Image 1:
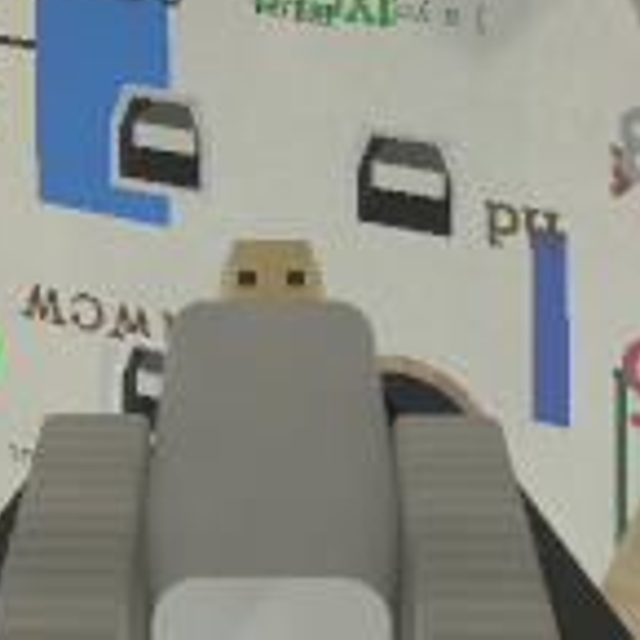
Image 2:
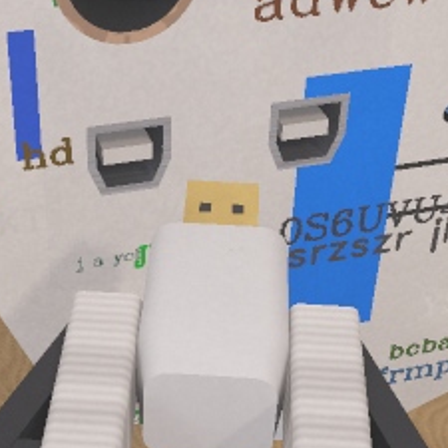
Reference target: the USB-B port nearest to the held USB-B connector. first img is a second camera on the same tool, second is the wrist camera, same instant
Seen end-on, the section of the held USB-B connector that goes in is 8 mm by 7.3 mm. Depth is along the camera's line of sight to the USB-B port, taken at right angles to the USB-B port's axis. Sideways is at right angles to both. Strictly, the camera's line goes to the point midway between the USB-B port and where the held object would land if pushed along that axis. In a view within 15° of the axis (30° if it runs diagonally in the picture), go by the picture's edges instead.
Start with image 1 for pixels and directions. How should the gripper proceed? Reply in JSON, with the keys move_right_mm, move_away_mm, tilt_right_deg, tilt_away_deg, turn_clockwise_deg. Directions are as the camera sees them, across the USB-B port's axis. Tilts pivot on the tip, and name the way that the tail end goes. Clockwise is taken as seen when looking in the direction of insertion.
{"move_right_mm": 5.0, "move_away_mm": -4.6, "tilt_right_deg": -18, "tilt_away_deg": 10, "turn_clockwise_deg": 0}
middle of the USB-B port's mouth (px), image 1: (404, 184)
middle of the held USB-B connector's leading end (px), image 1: (271, 284)
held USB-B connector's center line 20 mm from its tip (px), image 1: (271, 468)
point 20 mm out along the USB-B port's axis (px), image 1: (336, 309)
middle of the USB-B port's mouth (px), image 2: (129, 157)
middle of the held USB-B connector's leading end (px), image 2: (221, 207)
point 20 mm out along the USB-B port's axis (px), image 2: (175, 246)
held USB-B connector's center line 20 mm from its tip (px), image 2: (215, 316)
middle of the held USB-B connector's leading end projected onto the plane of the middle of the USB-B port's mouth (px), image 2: (180, 139)
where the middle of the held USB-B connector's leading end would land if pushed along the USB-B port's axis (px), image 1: (333, 189)
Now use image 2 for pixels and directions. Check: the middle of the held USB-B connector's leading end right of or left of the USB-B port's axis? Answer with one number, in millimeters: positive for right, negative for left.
7
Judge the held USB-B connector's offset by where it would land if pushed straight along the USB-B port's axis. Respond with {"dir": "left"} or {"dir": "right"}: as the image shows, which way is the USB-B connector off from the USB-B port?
{"dir": "right"}
